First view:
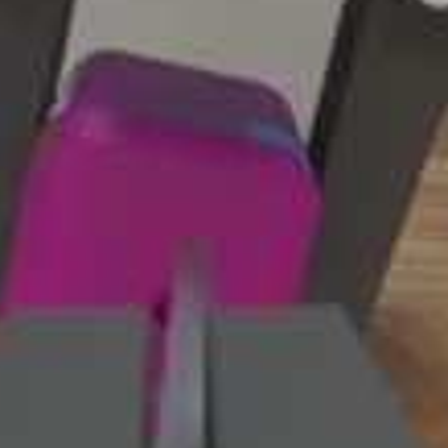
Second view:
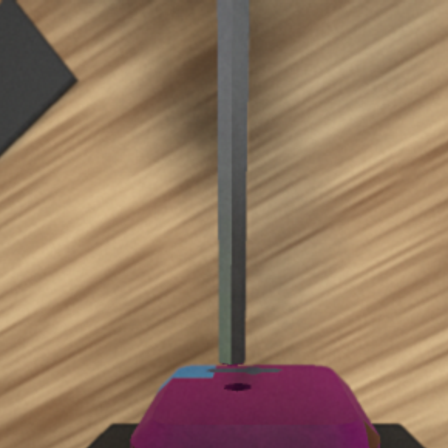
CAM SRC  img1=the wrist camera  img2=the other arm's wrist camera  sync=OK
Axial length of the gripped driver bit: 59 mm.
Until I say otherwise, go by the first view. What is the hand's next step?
Turn the gripped driver bit 2 degrees anticlockwise, as seen from its back end. Move the gripped driver bit 1.7 mm to the left and 6.7 mm away from the viewer. Then push it straight in.
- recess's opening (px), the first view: x=171, y=310
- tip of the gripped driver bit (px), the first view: x=193, y=250
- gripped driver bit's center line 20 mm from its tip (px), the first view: x=189, y=325
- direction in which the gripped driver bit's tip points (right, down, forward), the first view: [0.05, -0.24, 0.97]
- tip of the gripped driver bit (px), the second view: x=232, y=362
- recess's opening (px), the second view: x=237, y=386
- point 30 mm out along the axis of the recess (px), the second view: x=234, y=104
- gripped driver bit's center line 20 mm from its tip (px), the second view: x=233, y=152
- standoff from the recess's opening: 4.6 mm
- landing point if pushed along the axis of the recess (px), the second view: x=232, y=404
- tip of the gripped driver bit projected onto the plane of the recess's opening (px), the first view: x=193, y=234
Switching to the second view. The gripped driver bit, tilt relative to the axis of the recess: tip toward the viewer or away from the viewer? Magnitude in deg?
1 degree away
